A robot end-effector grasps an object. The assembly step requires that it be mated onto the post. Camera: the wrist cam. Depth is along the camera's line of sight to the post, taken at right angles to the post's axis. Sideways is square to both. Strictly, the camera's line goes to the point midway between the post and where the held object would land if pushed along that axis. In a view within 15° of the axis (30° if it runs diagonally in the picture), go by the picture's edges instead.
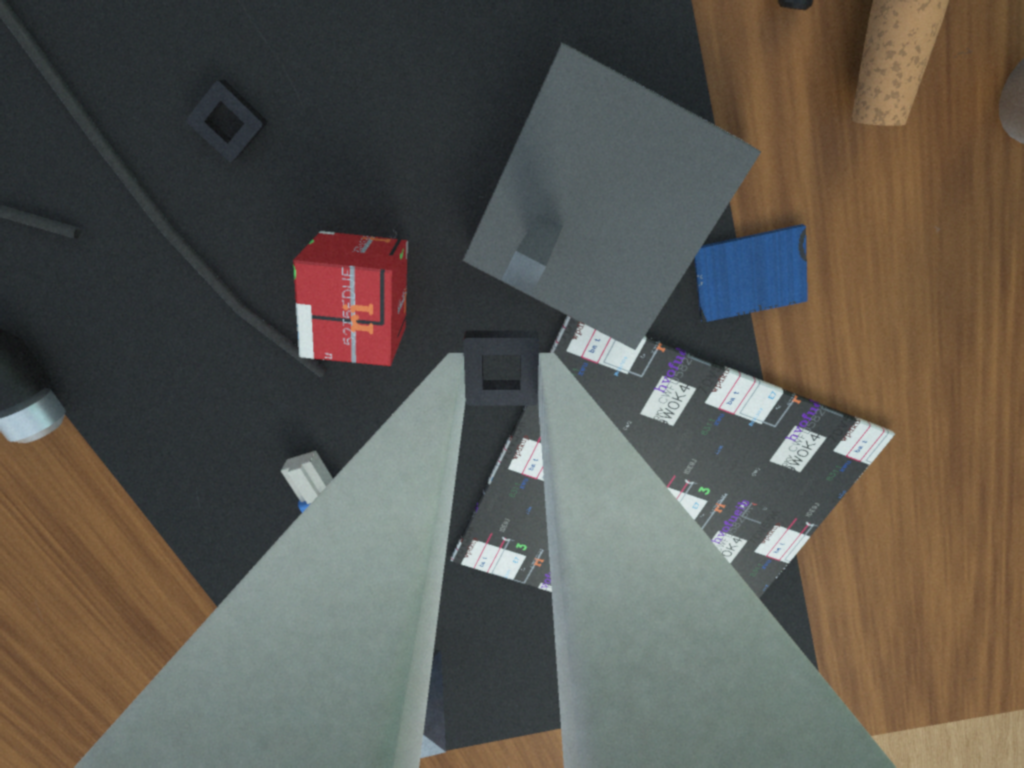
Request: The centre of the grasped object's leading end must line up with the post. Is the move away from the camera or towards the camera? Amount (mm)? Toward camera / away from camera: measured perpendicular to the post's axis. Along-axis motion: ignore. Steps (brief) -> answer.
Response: Leading end at x=501, y=363, post at x=523, y=273
Gap along the axis ≈ 13.3 mm
Pushed straight on, it lands at x=511, y=340
Its miss has a component of 65.2 px away from the camera
Scale that way ≈ 4.28 px/mm
Offset = 65.2 / 4.28 = 15.2 mm
Answer: 15.2 mm towards

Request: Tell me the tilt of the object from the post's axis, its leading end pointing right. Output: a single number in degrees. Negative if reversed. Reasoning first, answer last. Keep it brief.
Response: Leading end at x=501, y=363
10 mm back along its center line: x=501, y=384
If it were straight, that would be at x=492, y=383
The difference has a component of 7.9 px right
At about 5.15 px/mm, that's 7.9 / 5.15 = 1.5 mm
Its rear end leans asin(1.5 / 10) = 9° that way, so its leading end points left
Answer: -9

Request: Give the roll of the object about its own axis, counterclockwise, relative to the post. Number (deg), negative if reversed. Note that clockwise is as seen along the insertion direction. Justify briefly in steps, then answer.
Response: Across its leading end, its midline runs from x=465, y=363 to x=537, y=363
Matched to the post, that would run from x=468, y=349 to x=534, y=377
So it's rolled about 26° counterclockwise
Answer: 26

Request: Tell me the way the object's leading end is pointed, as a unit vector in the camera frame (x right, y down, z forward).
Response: [0.00, -0.45, 0.90]
